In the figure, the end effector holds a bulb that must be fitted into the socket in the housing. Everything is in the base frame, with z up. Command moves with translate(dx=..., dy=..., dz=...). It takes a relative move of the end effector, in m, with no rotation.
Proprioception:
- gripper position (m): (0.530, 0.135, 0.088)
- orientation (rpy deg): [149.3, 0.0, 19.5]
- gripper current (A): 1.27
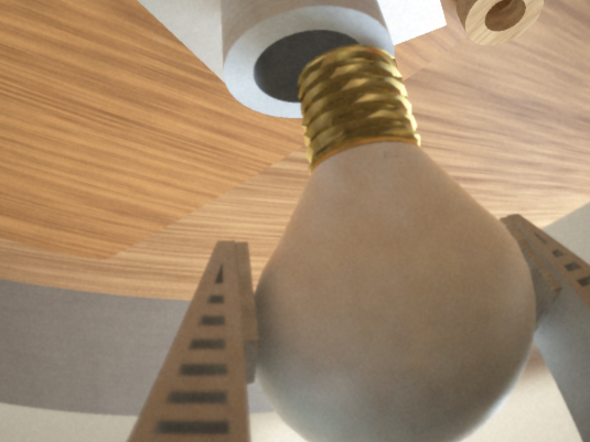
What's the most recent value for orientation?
[149.3, 0.0, 19.5]

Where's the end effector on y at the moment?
0.135 m

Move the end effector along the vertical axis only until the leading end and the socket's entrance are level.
translate(dx=0.000, dy=0.000, dz=0.000)

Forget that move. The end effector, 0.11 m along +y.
translate(dx=0.000, dy=0.110, dz=0.000)
